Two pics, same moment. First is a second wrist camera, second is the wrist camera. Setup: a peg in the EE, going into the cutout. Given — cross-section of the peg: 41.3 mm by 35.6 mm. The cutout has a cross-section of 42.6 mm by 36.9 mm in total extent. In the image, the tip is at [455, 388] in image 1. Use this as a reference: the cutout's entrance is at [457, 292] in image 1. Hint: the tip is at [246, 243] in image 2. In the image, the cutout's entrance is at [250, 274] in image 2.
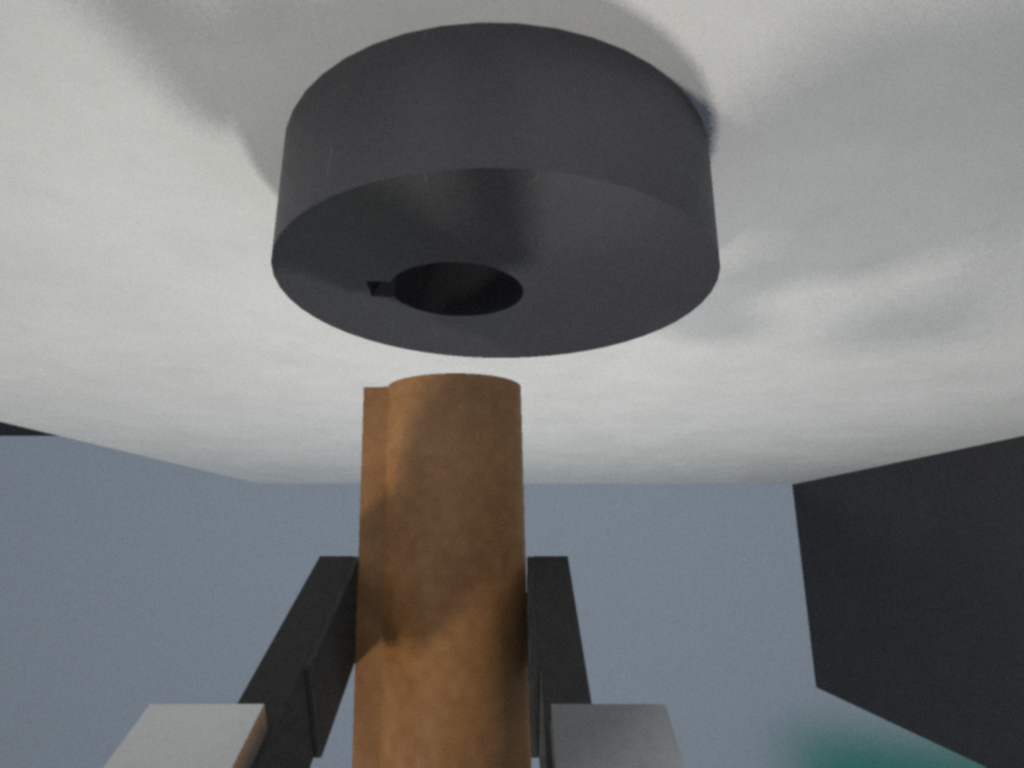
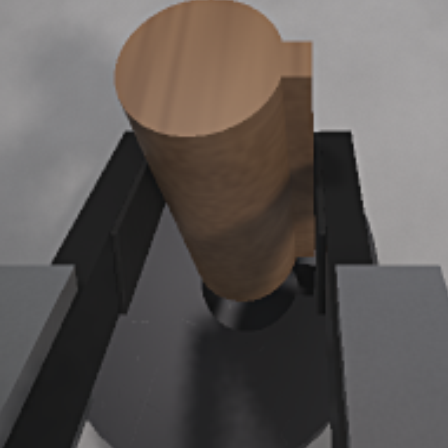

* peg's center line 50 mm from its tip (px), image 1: [455, 583]
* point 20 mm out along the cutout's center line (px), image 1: [455, 360]
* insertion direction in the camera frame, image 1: [0.00, -0.97, 0.26]
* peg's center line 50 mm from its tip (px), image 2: [229, 176]
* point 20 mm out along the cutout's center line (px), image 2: [246, 257]
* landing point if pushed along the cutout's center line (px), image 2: [251, 267]
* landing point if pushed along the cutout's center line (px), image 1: [457, 295]
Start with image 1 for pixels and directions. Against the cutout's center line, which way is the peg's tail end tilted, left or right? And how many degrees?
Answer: right, 2 deg
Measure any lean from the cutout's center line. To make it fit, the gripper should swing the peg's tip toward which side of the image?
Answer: Right
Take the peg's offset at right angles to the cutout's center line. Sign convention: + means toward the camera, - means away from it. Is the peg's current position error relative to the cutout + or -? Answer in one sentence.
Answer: The error is -.
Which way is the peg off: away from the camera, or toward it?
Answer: away
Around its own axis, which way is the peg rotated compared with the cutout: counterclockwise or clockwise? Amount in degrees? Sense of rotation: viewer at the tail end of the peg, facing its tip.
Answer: counterclockwise, 5 deg
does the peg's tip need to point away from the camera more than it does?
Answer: yes
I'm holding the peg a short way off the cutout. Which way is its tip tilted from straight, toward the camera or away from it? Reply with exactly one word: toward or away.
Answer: toward
